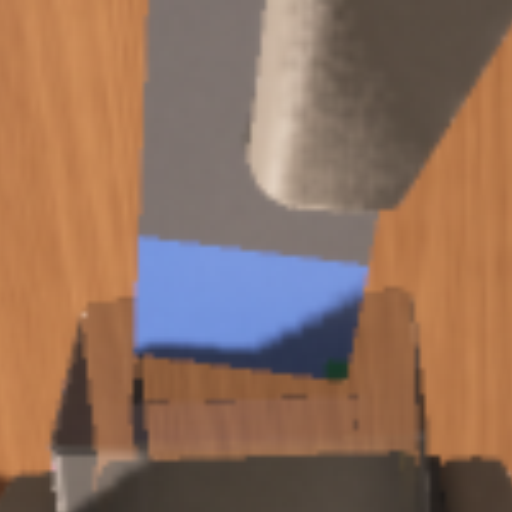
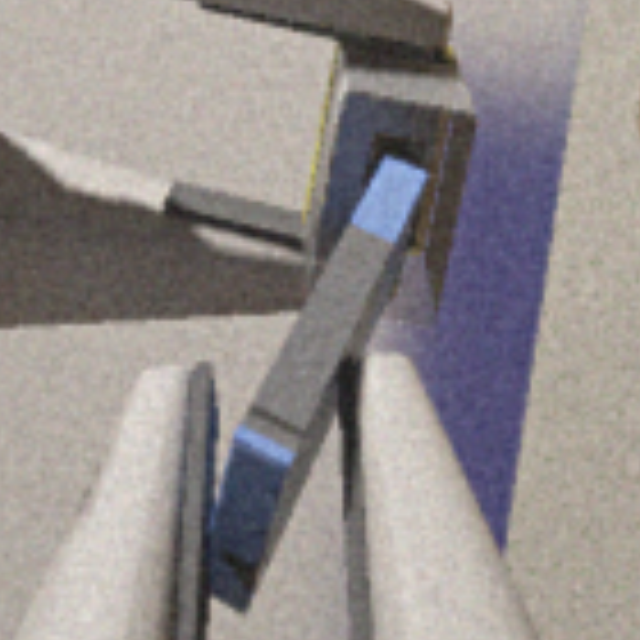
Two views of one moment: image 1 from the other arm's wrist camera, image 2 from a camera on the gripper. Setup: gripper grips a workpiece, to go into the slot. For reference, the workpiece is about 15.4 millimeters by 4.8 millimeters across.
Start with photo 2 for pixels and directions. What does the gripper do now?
Tilt the workpiece's back end 20° to the right and 2° nearer to the camera, pivoting on its leading end. Twist it 4° anticlockwise, as seen from its back end. Then slide it straight in.

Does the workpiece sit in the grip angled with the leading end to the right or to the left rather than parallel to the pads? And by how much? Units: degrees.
Right, 19°

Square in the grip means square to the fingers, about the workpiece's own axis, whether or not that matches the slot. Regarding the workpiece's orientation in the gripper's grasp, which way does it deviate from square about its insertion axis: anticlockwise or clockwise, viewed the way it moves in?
Clockwise
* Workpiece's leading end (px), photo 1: (243, 340)
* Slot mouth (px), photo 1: (242, 362)
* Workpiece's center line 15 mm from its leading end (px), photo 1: (258, 212)
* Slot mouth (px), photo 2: (390, 210)
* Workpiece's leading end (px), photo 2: (390, 220)
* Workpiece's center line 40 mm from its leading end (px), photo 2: (262, 481)
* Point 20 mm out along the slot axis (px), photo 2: (403, 310)
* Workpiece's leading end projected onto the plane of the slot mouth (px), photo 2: (389, 212)
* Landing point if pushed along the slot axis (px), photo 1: (245, 362)
